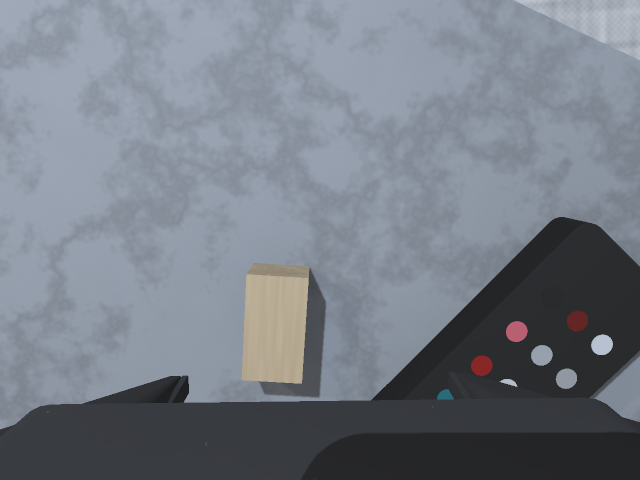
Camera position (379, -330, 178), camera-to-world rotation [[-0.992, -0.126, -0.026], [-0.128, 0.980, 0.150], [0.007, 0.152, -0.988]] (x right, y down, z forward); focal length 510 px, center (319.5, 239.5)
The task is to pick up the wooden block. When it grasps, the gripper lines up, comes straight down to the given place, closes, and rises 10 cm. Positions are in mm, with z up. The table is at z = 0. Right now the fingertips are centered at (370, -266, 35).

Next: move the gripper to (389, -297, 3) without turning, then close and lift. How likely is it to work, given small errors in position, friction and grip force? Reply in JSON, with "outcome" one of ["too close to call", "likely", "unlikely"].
{"outcome": "too close to call"}

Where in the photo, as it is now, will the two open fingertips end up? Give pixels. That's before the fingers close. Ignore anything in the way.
(163, 254) and (384, 252)

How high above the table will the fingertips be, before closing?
3 mm

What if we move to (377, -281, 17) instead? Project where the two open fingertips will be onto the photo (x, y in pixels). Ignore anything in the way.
(185, 313) and (420, 310)

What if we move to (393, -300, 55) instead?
(89, 279) and (400, 276)

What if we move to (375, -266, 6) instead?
(194, 346) and (412, 343)

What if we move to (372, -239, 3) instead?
(197, 414) and (406, 411)

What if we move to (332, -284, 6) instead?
(321, 313) and (540, 310)
